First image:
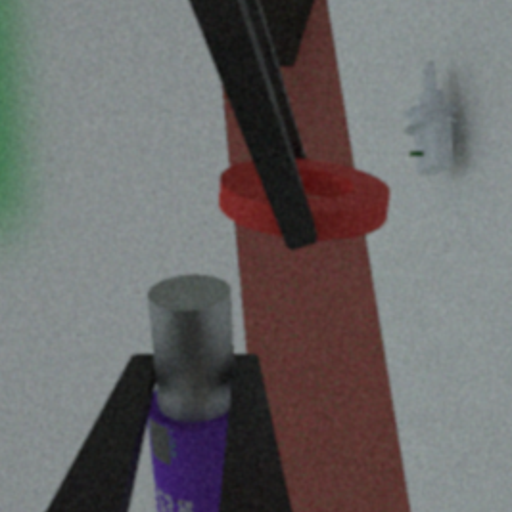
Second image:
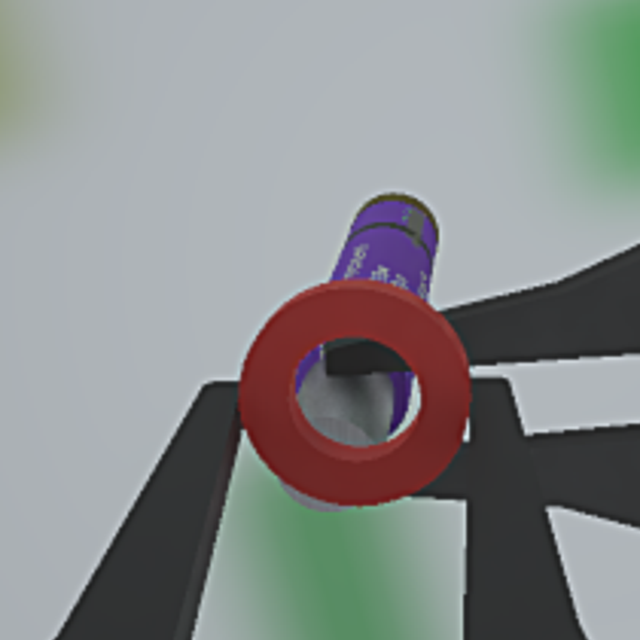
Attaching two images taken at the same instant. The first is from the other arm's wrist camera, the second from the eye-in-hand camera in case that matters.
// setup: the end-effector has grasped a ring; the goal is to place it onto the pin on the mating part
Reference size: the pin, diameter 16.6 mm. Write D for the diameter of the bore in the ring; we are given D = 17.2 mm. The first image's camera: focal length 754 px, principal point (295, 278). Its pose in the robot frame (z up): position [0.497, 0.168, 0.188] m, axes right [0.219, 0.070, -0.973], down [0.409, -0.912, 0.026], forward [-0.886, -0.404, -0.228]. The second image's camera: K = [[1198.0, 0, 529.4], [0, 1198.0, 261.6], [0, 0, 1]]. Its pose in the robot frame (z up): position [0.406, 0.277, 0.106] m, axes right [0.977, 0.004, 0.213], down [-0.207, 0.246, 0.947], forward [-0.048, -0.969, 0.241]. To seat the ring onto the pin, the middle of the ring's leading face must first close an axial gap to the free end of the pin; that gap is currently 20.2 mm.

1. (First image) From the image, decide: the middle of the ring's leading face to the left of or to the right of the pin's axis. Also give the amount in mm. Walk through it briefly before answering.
Leading end at (302, 209), pin at (189, 291)
Gap along the axis ≈ 20.2 mm
Pushed straight on, it lands at (302, 309)
Its miss has a component of 112.3 px right
Scale that way ≈ 5.12 px/mm
Offset = 112.3 / 5.12 = 21.9 mm
Final answer: 21.9 mm right
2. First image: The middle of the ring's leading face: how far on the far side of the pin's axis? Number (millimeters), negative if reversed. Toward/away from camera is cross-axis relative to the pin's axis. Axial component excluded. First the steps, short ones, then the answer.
The first image: leading end at (302, 209), pin at (189, 291)
The second image: leading end at (359, 386), pin at (327, 465)
Let g be the gap along the axis, d the offset away from the first image's camera, and s the offset to the right in the first image
s ≈ 22.0 mm
In the first image it looks 13.3 mm out along the axis: 0.9 g + 0.43 d - 0.03 s = 13.3
In the second image it looks 1.1 mm across the axis (right is positive): -0.93 d - 0.37 s = 1.1
Solving: g = 20.3 mm, d = -9.9 mm
Final answer: -9.9
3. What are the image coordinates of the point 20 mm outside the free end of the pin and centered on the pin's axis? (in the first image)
(183, 196)
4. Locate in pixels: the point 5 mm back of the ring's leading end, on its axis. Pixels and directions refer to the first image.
(305, 183)
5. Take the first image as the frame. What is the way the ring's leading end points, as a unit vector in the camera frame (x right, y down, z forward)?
[-0.08, 0.91, 0.41]
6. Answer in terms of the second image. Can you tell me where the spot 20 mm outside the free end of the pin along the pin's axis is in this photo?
(308, 533)
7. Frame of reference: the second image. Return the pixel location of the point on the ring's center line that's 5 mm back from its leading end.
(354, 399)
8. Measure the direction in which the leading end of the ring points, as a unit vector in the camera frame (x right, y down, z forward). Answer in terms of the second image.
[-0.02, -0.23, 0.97]
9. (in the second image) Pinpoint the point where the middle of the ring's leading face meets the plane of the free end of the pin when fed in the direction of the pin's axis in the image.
(374, 330)
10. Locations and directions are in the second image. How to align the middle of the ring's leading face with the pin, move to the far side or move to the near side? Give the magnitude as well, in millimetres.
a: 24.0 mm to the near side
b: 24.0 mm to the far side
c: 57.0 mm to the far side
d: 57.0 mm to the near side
b
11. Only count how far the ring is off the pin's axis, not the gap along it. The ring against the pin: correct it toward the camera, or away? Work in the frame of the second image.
away
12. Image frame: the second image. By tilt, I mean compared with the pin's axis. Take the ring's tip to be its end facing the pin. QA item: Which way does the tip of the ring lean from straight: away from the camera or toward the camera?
The tip leans 5° away from the camera.
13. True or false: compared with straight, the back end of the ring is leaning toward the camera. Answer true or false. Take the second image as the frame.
true
